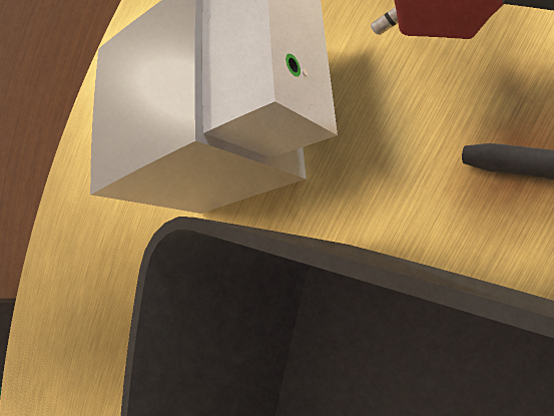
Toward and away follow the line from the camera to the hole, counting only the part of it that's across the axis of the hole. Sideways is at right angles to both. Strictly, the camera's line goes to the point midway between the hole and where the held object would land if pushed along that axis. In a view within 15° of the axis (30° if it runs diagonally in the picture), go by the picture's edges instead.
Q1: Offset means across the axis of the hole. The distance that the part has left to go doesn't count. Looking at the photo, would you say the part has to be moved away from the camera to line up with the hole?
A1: Yes
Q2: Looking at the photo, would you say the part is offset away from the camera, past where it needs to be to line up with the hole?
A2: No
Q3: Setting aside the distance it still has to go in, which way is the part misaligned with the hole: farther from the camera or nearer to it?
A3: Nearer
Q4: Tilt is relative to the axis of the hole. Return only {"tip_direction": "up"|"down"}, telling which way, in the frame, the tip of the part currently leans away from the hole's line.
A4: {"tip_direction": "down"}
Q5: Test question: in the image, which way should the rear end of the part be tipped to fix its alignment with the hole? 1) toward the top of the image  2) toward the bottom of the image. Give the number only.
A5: 2
